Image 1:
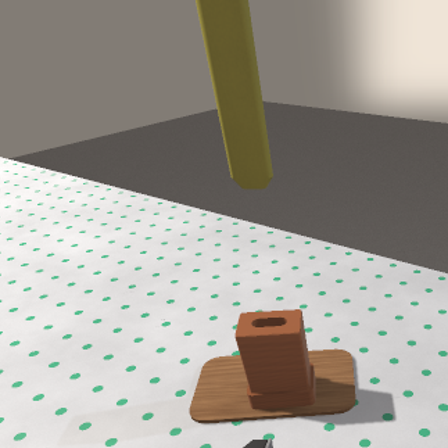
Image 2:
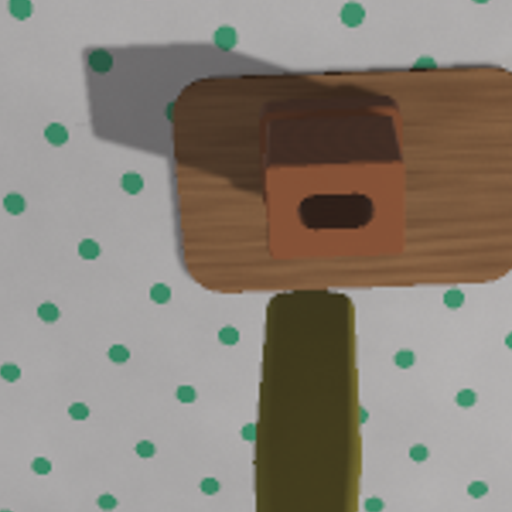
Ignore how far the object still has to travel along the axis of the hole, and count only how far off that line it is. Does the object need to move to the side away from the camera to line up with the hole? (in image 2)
Yes

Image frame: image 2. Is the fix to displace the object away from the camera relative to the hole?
Yes

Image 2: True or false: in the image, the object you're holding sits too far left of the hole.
True

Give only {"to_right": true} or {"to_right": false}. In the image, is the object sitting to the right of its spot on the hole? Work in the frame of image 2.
{"to_right": false}

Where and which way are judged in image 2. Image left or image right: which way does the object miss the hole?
Image left
